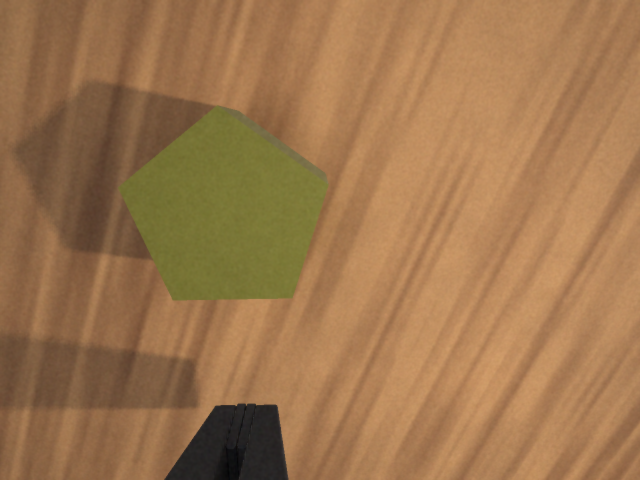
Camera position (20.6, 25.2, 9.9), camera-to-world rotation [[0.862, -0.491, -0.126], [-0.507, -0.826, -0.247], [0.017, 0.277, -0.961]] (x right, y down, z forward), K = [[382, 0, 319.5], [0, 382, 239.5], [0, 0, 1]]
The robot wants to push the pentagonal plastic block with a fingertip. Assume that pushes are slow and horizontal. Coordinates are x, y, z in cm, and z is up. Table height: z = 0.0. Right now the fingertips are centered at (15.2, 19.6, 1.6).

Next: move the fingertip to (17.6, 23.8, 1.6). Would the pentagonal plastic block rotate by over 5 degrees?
No

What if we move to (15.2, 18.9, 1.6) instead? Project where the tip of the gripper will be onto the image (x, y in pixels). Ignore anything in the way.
(262, 446)
